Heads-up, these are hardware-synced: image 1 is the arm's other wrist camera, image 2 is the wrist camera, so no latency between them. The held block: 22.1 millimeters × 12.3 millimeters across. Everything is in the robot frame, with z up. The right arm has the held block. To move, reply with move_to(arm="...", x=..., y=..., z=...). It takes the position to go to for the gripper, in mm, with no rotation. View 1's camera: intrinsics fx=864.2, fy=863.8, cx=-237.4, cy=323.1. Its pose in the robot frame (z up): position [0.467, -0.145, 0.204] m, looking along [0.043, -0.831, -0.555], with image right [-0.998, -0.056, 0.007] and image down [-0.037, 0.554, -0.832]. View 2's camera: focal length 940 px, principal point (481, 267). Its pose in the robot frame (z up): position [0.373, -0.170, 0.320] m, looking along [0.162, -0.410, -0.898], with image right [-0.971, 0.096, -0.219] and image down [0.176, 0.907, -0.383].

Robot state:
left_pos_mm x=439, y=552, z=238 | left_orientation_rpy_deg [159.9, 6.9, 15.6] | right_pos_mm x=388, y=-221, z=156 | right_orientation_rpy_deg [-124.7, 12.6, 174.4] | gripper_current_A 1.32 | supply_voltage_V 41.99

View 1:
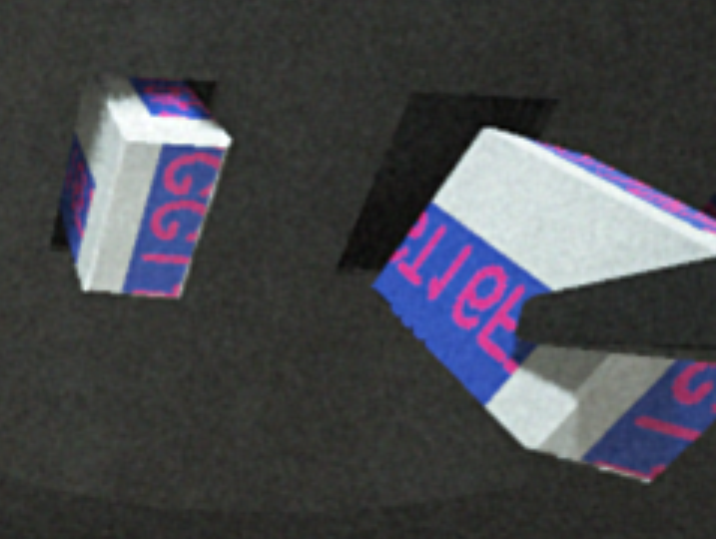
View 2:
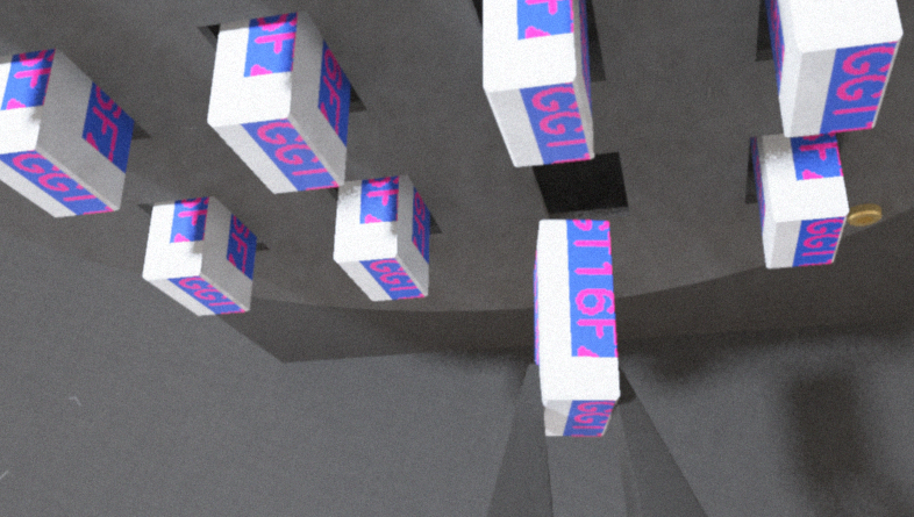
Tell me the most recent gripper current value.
1.32 A
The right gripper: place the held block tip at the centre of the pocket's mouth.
move_to(arm="right", x=384, y=-233, z=155)
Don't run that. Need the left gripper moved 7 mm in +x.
move_to(arm="left", x=446, y=552, z=238)
